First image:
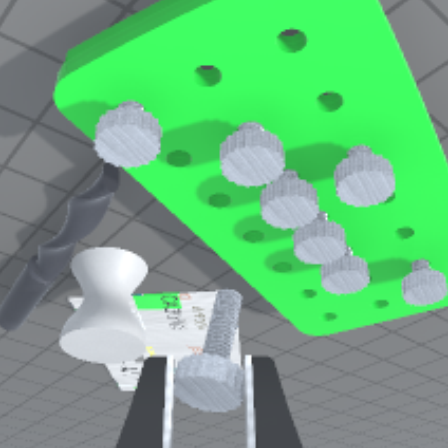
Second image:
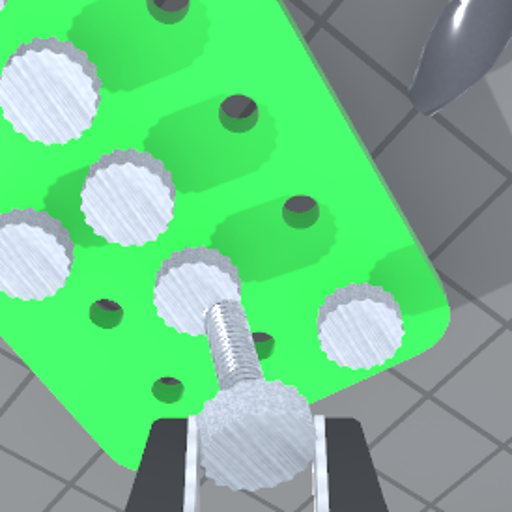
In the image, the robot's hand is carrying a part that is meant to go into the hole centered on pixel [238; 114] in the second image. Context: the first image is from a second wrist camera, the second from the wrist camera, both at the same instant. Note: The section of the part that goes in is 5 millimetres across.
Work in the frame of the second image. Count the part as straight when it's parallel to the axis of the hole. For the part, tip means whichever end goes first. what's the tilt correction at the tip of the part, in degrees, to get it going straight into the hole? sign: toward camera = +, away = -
-8°
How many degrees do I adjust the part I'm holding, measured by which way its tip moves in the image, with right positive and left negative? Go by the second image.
12°
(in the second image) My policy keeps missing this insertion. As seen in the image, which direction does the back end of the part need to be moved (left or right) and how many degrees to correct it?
Left, 12 degrees
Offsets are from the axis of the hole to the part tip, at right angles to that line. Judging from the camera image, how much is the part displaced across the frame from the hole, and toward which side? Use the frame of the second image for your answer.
0.9 mm toward the left
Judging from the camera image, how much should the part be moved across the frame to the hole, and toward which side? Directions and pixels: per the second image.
0.9 mm toward the right
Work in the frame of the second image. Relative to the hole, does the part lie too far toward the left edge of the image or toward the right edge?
It lies too far toward the left edge.
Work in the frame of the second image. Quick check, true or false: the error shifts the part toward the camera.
False
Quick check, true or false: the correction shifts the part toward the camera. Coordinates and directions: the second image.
True
